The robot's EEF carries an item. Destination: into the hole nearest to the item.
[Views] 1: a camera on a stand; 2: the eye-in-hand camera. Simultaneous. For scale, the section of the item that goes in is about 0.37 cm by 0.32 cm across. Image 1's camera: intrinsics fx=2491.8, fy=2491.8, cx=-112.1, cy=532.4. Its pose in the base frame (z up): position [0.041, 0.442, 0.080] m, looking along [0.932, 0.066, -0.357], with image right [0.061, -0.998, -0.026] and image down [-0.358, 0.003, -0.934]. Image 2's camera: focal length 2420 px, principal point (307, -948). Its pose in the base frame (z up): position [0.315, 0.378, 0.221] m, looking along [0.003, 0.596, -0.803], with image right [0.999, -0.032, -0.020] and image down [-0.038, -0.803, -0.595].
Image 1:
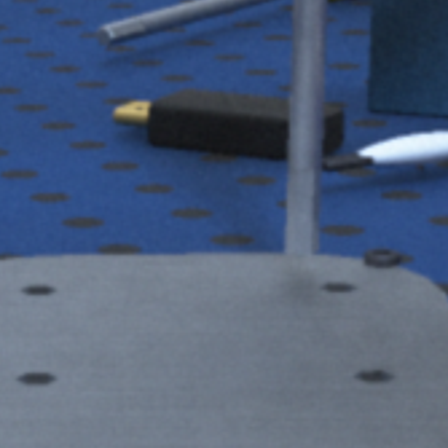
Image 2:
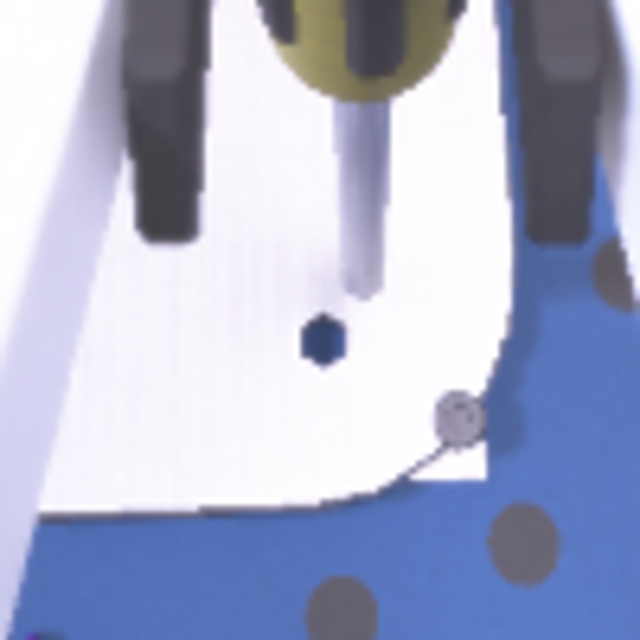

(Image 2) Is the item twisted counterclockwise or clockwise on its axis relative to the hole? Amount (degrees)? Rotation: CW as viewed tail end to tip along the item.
Hard to tell from this view: somewhere between 31° clockwise and 2° counterclockwise. I'd look again from closer, or from another side.

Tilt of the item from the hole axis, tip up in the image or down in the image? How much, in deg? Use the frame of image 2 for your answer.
0°

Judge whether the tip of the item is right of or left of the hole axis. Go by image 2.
Right

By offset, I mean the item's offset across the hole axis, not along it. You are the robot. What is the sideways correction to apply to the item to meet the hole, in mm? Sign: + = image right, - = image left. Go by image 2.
-3 mm

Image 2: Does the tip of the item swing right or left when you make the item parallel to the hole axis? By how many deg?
0°

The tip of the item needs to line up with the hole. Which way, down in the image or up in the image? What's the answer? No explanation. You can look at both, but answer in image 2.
Down

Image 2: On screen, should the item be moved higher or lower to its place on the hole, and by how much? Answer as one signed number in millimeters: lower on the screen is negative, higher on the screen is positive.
-4 mm

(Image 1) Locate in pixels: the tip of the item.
(301, 252)

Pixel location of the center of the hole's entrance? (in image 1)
(338, 287)

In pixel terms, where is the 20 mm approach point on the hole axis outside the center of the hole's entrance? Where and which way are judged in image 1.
(345, 109)

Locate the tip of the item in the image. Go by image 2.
(363, 278)

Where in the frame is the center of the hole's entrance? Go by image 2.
(324, 340)

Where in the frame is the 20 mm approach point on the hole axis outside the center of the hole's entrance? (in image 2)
(320, 294)

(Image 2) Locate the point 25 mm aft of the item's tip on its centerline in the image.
(362, 212)

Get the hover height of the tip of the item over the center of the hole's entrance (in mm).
3 mm

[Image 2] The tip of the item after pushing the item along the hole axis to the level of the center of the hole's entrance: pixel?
(363, 285)

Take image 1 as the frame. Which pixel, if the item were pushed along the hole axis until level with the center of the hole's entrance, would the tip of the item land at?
(301, 280)
